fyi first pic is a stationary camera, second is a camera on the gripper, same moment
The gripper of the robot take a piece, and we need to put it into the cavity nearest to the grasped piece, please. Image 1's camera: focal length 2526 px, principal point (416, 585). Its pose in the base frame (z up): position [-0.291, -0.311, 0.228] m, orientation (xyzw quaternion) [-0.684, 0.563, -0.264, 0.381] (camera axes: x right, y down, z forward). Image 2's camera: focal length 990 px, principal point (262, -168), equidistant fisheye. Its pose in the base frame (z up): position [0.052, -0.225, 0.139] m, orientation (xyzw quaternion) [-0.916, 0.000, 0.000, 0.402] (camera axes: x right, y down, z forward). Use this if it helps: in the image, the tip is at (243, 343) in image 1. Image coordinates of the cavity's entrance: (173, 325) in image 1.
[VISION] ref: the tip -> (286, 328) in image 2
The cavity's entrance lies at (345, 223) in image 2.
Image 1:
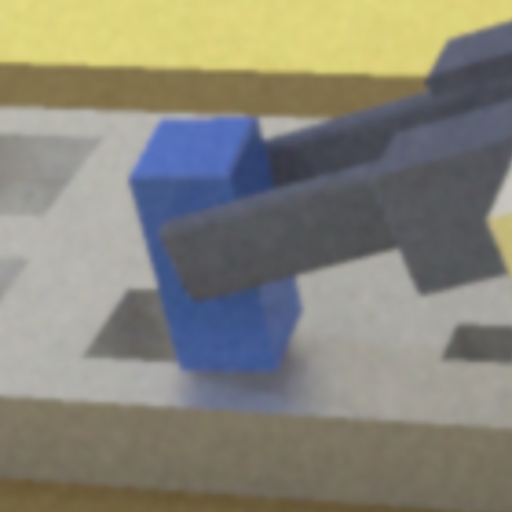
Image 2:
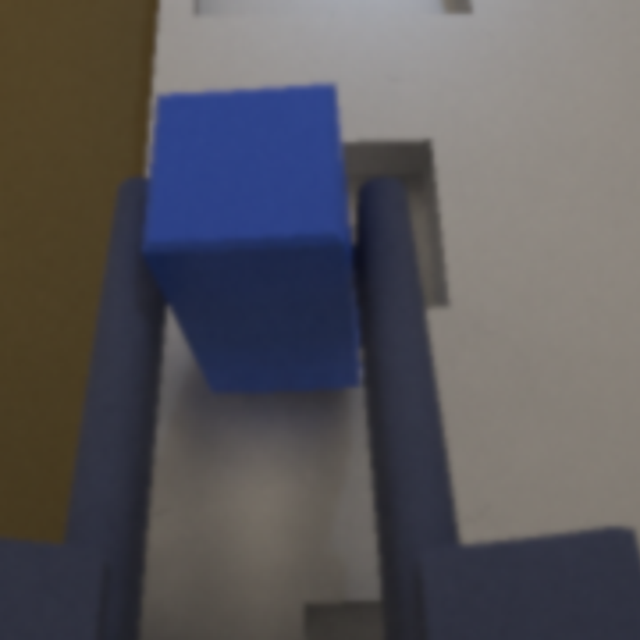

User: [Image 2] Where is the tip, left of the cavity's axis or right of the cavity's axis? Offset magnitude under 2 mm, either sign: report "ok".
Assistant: left
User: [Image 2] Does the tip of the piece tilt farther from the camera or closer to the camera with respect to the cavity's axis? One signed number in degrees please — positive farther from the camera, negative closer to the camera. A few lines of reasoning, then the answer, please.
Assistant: Tip at (286, 328)
30 mm back along its center line: (254, 206)
If it were straight, that would be at (293, 225)
The difference has a component of 15.0 px farther from the camera
At about 9.59 px/mm, that's 15.0 / 9.59 = 1.6 mm
Its top leans asin(1.6 / 30) = 3° that way, so its tip points closer to the camera
=> -3
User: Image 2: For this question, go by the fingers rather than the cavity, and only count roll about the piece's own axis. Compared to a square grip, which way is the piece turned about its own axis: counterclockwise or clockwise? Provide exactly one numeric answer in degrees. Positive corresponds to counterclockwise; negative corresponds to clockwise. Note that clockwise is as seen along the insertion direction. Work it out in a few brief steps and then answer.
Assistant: Across its tip, its midline runs from (221, 330) to (352, 324)
Square in the fingers, that would run from (221, 331) to (352, 324)
So it's rolled about 0°
=> 0
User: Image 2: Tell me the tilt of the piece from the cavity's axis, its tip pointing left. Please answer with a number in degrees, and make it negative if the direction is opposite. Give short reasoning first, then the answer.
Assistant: Tip at (286, 328)
30 mm back along its center line: (254, 206)
If it were straight, that would be at (293, 225)
The difference has a component of 41.4 px left
At about 10.83 px/mm, that's 41.4 / 10.83 = 3.8 mm
Its top leans asin(3.8 / 30) = 7° that way, so its tip points right
=> -7
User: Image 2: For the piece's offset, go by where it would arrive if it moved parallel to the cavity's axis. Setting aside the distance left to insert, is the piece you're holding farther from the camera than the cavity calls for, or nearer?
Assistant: Nearer
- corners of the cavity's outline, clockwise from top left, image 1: (128, 287), (261, 295), (221, 365), (81, 357)
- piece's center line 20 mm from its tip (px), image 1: (217, 241)
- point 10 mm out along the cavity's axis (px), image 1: (165, 273)
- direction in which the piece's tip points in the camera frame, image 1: [0.16, 0.75, 0.64]
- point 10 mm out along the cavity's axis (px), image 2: (351, 188)
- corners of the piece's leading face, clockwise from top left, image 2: (223, 274), (349, 267), (355, 384), (219, 390)
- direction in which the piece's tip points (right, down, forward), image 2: [0.12, 0.78, 0.62]
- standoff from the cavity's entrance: 1.9 mm
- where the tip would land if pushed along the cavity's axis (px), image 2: (286, 333)
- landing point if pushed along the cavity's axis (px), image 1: (244, 353)
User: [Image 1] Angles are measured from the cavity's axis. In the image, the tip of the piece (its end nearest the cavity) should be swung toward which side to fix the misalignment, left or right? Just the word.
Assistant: left
